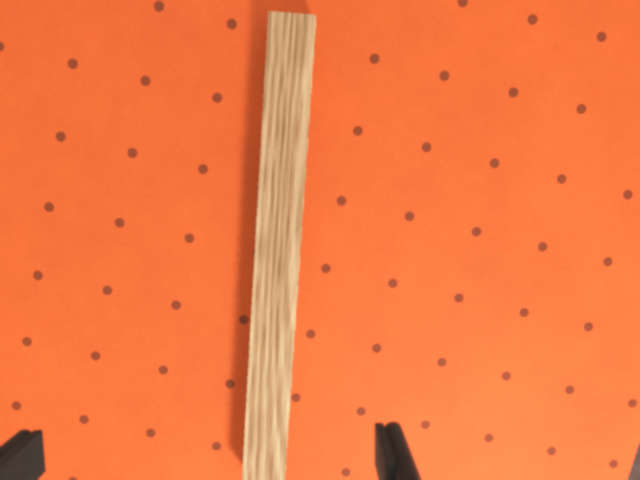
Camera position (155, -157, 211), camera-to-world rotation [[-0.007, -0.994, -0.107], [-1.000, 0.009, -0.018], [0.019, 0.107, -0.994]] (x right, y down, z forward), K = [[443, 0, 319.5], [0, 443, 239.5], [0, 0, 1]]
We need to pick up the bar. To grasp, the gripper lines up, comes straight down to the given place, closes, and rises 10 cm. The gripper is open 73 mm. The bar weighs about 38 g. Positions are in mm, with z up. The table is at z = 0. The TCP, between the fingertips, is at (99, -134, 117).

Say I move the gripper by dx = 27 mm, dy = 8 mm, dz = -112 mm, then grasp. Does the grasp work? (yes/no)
yes

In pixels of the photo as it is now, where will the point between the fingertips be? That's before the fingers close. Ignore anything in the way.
(245, 256)

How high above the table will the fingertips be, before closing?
6 mm

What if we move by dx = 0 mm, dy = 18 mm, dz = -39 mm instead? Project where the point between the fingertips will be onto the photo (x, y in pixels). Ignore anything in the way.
(180, 375)

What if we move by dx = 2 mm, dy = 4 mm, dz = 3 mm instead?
(187, 446)
